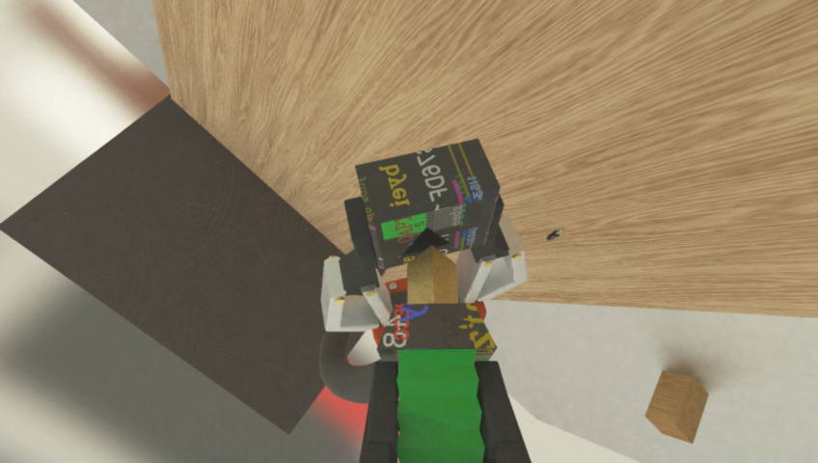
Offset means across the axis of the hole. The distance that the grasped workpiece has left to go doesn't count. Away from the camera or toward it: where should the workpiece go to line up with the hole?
Toward it

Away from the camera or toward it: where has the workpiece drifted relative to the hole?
Away from it

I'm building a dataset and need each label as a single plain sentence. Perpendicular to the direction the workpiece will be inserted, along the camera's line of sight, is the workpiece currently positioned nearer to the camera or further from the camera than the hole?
It is positioned further from the camera.

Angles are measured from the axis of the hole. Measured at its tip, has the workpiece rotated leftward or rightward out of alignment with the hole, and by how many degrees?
Rightward, 13.8°

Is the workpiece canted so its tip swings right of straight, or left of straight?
Right

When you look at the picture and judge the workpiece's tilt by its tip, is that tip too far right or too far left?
The tip is too far right.
